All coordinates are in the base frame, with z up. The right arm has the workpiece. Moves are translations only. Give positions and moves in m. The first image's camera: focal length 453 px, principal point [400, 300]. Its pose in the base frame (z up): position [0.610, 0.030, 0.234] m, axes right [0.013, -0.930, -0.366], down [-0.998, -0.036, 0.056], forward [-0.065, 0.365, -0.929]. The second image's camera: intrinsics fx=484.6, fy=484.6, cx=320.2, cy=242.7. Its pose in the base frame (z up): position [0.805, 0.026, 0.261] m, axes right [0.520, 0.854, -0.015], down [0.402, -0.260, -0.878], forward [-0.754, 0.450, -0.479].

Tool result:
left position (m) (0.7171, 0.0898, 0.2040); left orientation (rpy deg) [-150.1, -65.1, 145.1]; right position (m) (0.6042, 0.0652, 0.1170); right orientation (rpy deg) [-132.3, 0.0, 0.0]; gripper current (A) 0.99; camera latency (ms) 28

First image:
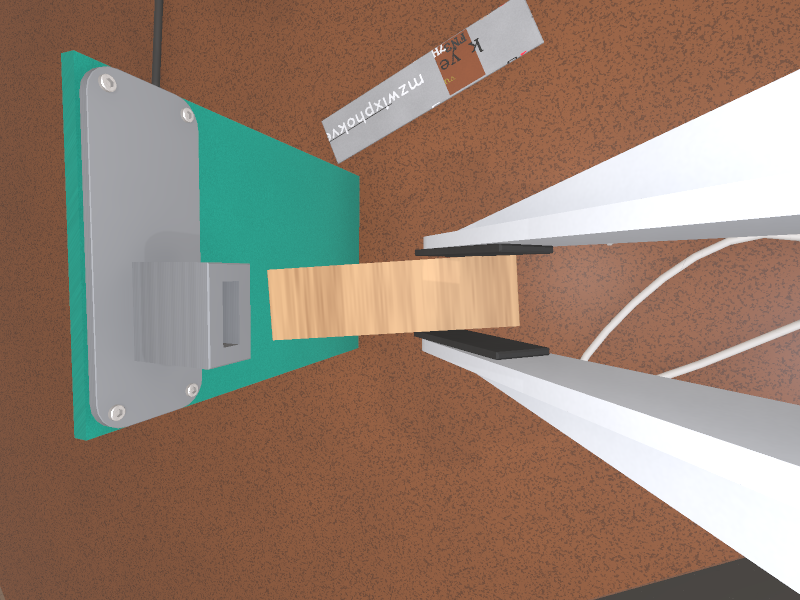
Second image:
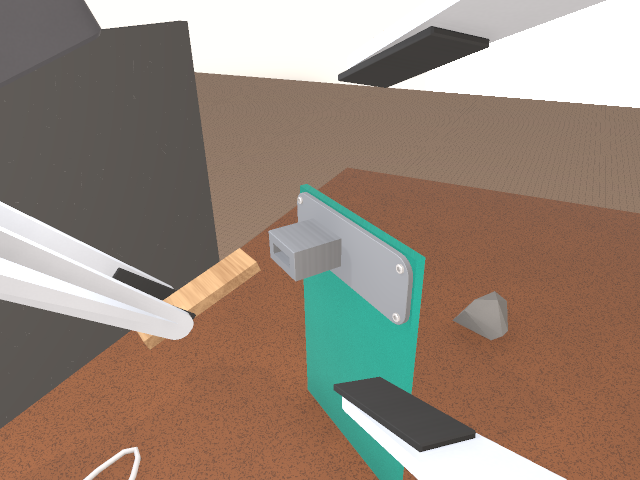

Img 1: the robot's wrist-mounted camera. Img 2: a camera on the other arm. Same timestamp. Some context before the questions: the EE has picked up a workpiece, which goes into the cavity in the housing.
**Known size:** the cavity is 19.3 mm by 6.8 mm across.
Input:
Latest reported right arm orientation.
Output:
[-132.3, 0.0, 0.0]
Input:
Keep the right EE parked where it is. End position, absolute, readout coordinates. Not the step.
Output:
(0.6042, 0.0652, 0.1170)
